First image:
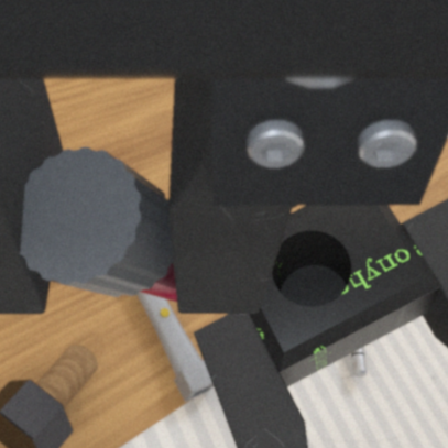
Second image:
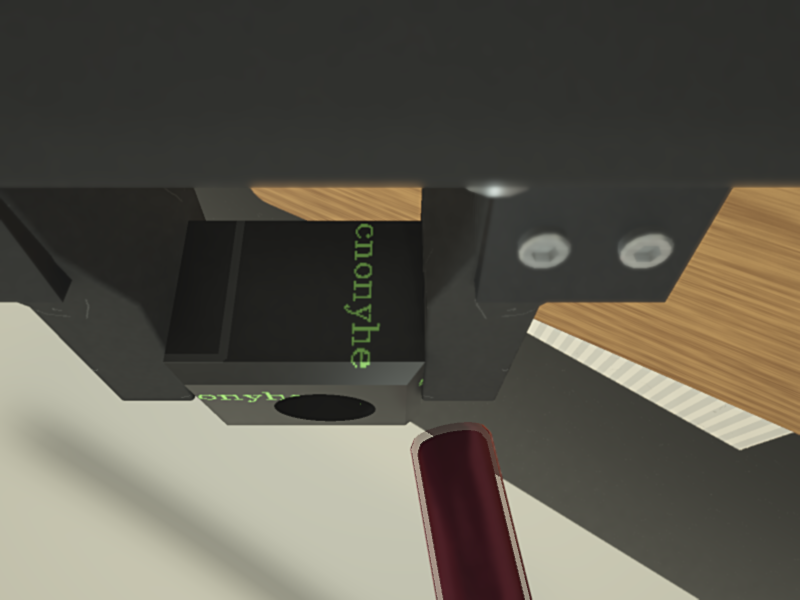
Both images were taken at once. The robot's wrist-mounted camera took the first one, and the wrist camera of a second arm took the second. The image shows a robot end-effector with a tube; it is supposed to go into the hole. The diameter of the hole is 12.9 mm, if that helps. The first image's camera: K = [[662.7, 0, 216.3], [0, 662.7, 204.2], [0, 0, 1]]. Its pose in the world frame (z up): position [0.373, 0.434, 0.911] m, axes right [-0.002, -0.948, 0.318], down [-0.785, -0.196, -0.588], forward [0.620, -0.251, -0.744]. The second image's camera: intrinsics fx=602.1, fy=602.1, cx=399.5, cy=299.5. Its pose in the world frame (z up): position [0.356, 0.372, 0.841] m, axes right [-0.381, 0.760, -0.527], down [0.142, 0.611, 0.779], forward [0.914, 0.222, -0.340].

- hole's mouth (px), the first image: [311, 267]
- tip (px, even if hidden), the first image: [199, 272]
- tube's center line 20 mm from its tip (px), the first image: [157, 252]
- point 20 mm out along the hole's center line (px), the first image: [306, 224]
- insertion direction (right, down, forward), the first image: [0.16, 0.38, 0.91]
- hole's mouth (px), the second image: [325, 408]
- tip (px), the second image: [449, 435]
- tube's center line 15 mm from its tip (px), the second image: [473, 551]
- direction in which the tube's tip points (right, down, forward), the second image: [-0.16, -0.85, 0.51]
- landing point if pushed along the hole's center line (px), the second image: [449, 423]
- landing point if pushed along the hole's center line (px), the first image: [201, 275]
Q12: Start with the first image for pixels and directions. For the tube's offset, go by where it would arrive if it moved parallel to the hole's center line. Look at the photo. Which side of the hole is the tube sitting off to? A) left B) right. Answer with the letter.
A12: A
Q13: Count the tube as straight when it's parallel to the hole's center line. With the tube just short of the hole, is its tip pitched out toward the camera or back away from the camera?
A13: Back away from the camera
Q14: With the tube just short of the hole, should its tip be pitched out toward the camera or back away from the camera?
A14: Out toward the camera
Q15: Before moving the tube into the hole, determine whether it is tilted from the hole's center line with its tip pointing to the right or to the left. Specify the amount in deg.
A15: right, 8 deg
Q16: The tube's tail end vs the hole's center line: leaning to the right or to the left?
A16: left
